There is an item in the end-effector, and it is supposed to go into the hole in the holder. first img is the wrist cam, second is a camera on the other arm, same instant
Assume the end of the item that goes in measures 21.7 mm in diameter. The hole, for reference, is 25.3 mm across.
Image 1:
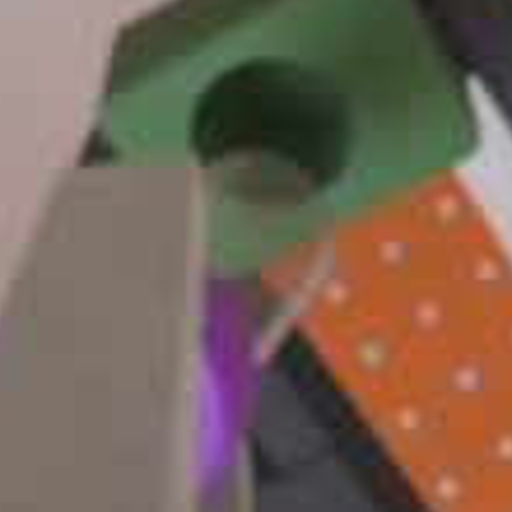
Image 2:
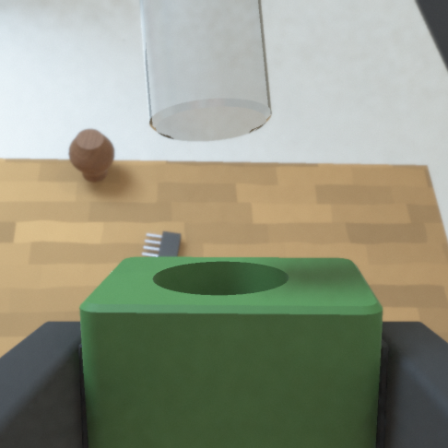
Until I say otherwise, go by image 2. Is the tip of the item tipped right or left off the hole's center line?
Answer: right

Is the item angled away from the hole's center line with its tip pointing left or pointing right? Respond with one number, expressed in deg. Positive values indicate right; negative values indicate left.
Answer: +4

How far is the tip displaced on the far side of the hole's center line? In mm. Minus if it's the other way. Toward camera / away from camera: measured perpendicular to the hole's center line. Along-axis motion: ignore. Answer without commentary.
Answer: +1

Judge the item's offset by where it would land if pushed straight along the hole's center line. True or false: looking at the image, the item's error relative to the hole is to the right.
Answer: False

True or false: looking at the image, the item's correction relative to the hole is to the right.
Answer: True

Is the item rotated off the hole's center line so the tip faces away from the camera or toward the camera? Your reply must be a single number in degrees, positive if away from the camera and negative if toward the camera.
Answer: -18
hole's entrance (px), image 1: [271, 134]
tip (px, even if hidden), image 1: [259, 227]
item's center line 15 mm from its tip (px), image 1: [228, 260]
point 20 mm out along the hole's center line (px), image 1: [270, 198]
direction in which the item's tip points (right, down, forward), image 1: [0.30, -0.20, 0.93]
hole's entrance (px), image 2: [220, 276]
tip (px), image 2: [211, 125]
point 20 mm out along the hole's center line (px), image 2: [219, 168]
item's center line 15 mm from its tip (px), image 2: [203, 43]
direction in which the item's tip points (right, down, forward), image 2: [0.09, 0.99, -0.08]
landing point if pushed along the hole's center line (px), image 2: [213, 276]
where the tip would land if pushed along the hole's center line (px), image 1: [261, 136]

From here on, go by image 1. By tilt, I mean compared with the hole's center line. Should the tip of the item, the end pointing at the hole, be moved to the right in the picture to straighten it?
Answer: No
